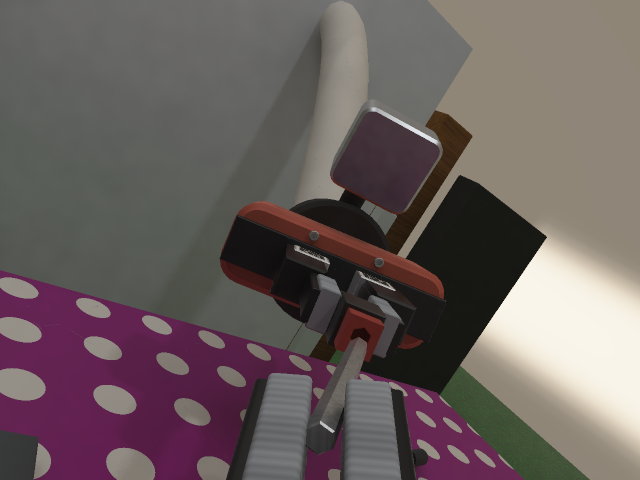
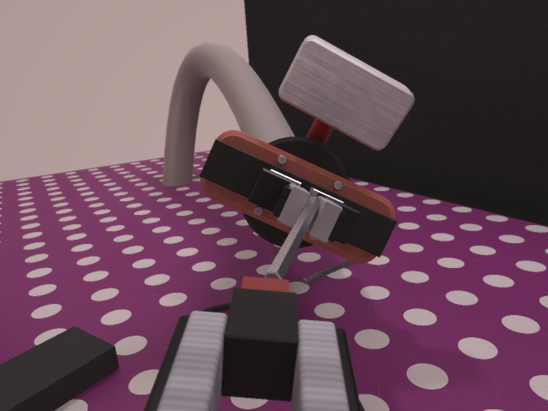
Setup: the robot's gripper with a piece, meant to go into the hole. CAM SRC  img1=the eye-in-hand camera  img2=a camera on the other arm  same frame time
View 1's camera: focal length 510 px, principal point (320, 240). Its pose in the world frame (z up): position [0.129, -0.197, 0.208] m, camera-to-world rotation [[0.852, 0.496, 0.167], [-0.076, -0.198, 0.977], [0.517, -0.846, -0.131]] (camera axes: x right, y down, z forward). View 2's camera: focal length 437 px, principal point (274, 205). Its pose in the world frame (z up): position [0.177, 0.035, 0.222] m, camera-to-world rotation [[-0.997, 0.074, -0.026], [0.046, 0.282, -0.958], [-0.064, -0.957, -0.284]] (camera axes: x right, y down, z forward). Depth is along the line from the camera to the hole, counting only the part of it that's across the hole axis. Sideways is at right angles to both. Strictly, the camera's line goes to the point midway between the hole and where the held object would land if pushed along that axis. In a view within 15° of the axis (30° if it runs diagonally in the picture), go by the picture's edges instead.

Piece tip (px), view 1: (358, 346)
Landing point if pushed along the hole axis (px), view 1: (354, 336)
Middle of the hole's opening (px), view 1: (360, 337)
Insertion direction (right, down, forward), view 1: [-0.05, -0.10, 0.99]
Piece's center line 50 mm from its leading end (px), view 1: (332, 407)
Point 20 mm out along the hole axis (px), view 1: (370, 360)
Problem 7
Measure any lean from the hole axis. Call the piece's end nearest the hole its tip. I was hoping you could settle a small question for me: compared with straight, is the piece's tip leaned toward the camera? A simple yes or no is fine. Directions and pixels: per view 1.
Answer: No
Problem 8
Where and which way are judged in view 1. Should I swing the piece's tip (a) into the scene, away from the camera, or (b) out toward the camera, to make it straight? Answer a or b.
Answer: b
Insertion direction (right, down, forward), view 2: [-0.03, 0.36, -0.93]
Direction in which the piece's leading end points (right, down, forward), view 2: [-0.25, 0.33, -0.91]
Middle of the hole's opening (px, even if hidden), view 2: (264, 299)
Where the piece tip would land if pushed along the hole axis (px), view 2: (271, 300)
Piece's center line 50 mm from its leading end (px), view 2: (307, 214)
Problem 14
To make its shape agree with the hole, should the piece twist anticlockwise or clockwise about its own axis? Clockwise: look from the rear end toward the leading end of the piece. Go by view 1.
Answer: Clockwise
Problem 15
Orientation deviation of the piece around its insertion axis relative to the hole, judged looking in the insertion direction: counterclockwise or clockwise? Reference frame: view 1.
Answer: counterclockwise
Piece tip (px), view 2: (272, 280)
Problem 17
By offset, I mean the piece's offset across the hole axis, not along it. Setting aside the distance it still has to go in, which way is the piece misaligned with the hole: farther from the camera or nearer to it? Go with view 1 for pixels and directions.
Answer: Nearer
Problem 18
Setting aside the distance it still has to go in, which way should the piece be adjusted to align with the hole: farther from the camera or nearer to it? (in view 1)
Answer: Farther
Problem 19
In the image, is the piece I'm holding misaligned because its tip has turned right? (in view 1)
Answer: Yes
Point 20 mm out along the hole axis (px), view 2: (267, 259)
